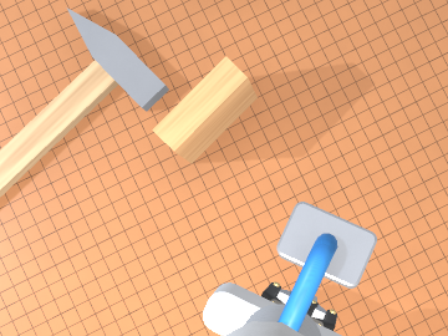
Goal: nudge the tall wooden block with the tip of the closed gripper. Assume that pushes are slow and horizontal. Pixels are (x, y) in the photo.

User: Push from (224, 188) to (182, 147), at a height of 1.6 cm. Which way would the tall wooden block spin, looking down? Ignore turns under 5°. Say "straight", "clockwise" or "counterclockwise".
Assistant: clockwise
